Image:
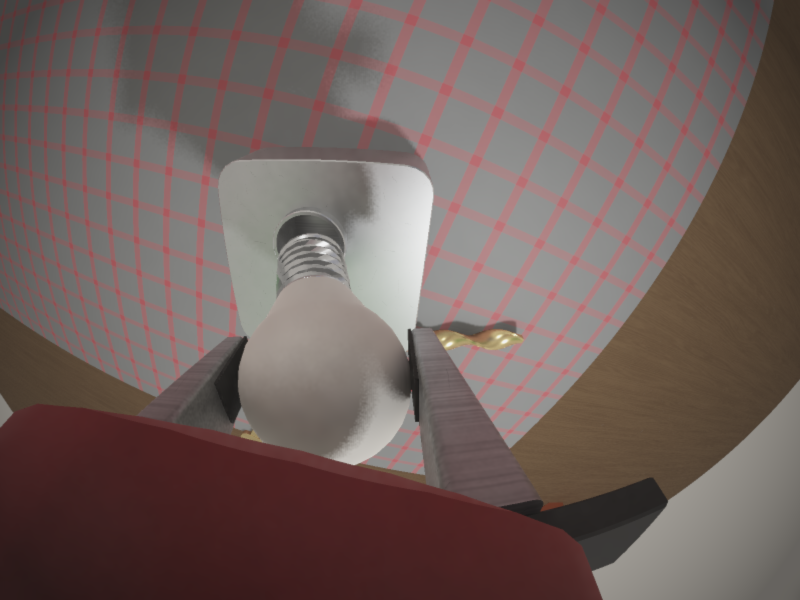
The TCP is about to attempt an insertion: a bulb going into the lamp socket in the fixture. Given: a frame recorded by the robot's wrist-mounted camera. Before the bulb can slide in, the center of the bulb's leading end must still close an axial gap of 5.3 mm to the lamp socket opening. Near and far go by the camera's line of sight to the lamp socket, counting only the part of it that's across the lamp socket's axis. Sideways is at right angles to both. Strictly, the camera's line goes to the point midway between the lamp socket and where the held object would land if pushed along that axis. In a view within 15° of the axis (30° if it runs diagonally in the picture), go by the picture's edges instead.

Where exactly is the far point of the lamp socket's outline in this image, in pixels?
x=294, y=271
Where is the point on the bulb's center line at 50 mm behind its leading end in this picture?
x=322, y=368
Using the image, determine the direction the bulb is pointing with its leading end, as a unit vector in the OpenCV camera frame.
[-0.25, -0.67, 0.69]
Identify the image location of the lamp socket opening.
x=308, y=246
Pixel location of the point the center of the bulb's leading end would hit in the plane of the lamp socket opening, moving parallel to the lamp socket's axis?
x=313, y=254
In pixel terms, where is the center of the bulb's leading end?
x=310, y=260
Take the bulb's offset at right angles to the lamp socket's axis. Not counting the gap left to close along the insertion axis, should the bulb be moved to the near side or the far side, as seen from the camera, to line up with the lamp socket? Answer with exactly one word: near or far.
near
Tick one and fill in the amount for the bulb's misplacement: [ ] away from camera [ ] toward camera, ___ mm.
Away from camera, 1.6 mm
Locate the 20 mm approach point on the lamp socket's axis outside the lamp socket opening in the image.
x=293, y=271
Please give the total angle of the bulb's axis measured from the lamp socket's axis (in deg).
19 degrees
